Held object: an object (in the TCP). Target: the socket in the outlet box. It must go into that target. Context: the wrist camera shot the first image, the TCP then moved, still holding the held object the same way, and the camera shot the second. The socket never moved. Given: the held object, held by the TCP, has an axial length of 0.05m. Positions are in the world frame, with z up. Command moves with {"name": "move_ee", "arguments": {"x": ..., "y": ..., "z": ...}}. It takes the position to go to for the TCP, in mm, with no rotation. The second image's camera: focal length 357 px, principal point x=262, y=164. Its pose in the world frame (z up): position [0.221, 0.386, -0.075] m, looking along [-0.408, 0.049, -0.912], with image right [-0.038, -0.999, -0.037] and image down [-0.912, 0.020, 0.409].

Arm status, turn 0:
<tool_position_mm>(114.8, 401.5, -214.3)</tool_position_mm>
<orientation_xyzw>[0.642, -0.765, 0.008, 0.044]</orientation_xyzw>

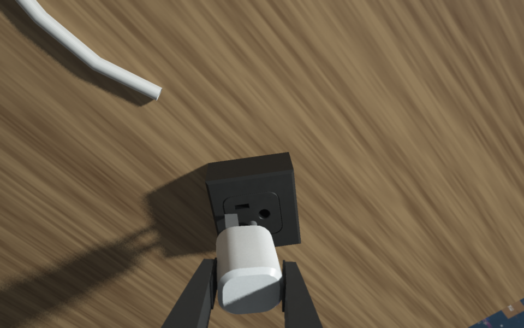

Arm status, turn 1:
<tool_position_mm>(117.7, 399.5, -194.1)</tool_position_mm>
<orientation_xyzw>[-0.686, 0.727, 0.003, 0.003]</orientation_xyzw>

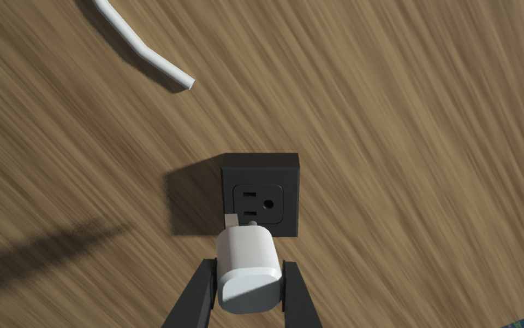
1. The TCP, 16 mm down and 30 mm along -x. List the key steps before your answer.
Now at (117.7, 399.5, -194.1)
Move by (-30.0, 0.0, -16.0)
x: 117.7 - 30.0 = 87.7
y: 399.5 + 0.0 = 399.5
z: -194.1 - 16.0 = -210.1
Answer: {"name": "move_ee", "arguments": {"x": 87.7, "y": 399.5, "z": -210.1}}
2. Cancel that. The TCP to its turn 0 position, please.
{"name": "move_ee", "arguments": {"x": 114.8, "y": 401.5, "z": -214.3}}
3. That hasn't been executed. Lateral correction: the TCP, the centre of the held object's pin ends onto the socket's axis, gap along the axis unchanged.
{"name": "move_ee", "arguments": {"x": 115.6, "y": 391.8, "z": -194.1}}
